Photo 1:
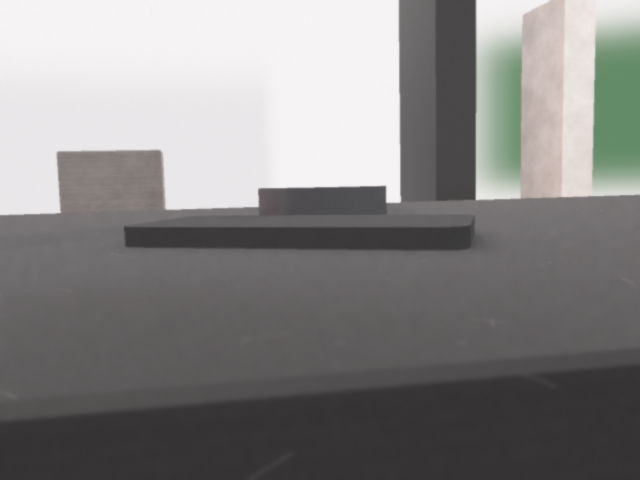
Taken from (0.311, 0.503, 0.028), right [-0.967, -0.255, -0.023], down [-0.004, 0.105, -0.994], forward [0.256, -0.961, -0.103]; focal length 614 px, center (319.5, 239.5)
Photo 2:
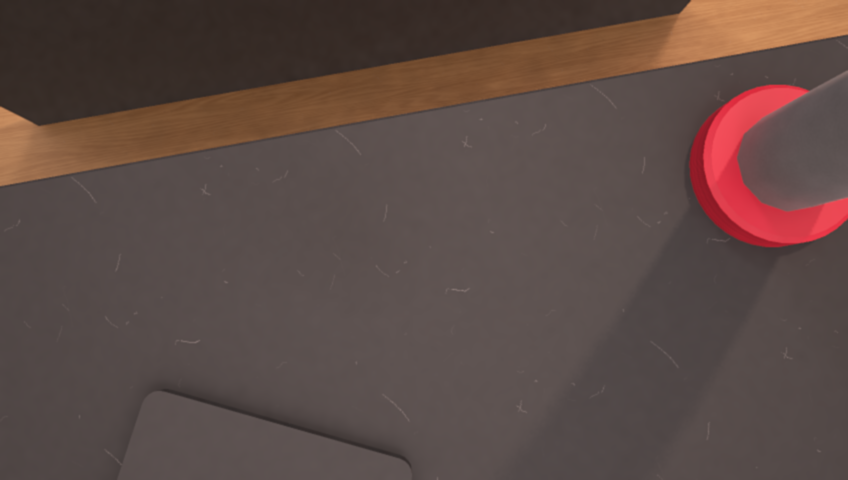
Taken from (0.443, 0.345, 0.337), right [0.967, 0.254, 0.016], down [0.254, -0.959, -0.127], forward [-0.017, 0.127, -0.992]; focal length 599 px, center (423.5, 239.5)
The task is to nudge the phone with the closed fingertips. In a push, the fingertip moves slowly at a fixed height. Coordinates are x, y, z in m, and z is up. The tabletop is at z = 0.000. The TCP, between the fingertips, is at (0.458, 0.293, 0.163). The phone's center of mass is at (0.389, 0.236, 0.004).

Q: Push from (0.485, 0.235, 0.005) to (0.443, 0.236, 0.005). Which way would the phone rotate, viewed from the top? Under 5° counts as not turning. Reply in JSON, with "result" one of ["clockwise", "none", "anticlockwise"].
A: {"result": "none"}

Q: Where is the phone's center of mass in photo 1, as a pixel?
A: (304, 230)
